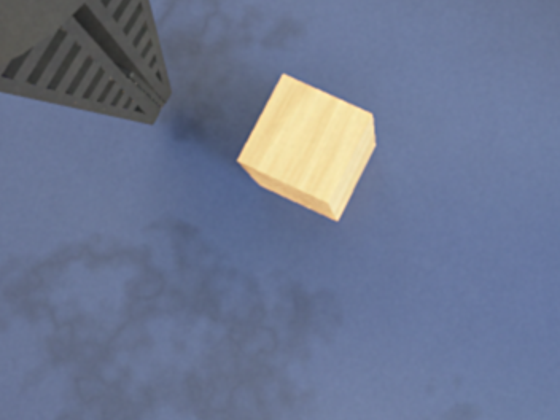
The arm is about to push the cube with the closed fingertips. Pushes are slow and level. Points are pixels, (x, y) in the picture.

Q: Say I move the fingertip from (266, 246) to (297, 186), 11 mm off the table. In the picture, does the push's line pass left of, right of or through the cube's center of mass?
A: Through it

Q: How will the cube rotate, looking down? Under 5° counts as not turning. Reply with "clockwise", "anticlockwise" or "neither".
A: neither
